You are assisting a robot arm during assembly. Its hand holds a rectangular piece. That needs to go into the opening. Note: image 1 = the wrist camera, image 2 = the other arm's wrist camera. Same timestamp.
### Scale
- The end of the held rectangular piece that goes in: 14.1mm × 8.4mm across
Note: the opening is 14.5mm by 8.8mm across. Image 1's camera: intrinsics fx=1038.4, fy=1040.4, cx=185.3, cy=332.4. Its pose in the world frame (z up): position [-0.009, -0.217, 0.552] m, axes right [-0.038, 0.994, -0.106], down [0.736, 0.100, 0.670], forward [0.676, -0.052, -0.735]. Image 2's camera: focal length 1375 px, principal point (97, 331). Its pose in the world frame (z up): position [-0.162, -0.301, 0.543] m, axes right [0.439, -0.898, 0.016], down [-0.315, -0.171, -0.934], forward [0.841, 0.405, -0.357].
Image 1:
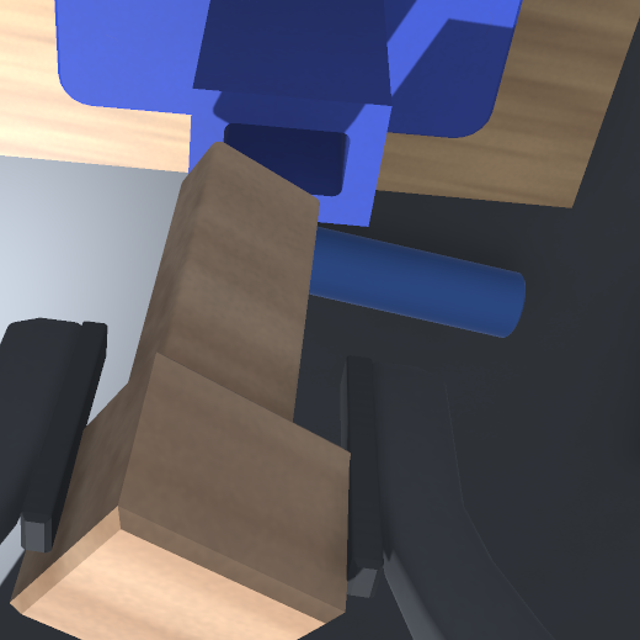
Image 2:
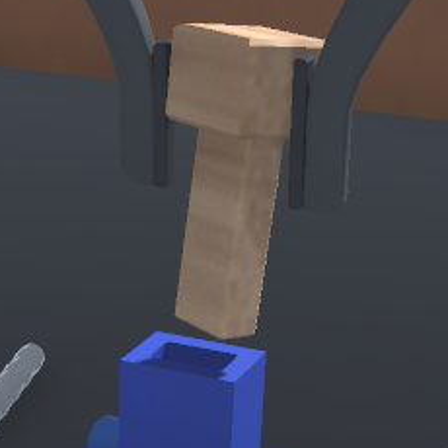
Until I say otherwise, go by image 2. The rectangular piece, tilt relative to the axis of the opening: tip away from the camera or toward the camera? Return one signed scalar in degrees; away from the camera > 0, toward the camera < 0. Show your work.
If it were straight, the rectangular piece would be seen about 69° from end-on
It's seen about 73° from end-on
Its tail end leans 73 - 69 = 4° away from the camera, so its tip points toward the camera
Final answer: -4
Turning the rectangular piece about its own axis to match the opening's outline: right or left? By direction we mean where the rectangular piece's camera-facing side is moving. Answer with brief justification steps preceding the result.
Across its tip, its midline runs from (198, 328) to (229, 324)
Matched to the opening, that would run from (206, 331) to (221, 322)
So it's rolled about 29° left
Final answer: Right
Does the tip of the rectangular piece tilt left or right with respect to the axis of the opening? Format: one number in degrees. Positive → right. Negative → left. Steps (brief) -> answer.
Tip at (213, 326)
50 mm back along its center line: (252, 50)
If it were straight, that would be at (227, 50)
The difference has a component of 25.2 px right
At about 5.9 px/mm, that's 25.2 / 5.9 = 4.3 mm
Its tail end leans asin(4.3 / 50) = 5° that way, so its tip points left
Final answer: -5
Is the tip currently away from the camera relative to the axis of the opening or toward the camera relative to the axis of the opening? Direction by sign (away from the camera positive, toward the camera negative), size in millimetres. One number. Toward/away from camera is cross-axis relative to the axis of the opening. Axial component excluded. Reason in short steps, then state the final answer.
Image 2: tip at (213, 326), opening at (193, 355)
Image 1: tip at (250, 191), opening at (284, 160)
Let g be the gap along the axis, d the offset away from image 2's camera, and s the offset to the right in image 2
s ≈ 3.4 mm
In image 2 it looks 5.5 mm out along the axis: 0.93 g + 0.37 d = 5.5
In image 1 it looks 3.6 mm out along the axis: 0.54 g + 0.8 d + 0.26 s = 3.6
Solving: g = 6.2 mm, d = -0.8 mm
Final answer: -0.8
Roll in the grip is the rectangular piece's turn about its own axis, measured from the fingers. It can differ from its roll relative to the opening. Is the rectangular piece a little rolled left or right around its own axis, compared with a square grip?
Left
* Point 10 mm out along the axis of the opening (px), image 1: (280, 210)
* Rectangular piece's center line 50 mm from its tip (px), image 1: (173, 583)
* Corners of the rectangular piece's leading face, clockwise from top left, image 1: (219, 141), (316, 199), (280, 237), (186, 183)
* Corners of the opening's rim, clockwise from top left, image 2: (148, 356), (167, 341), (239, 354), (221, 370)
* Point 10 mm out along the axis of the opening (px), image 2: (196, 304)
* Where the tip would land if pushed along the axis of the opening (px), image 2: (212, 358)
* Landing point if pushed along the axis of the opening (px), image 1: (254, 160)
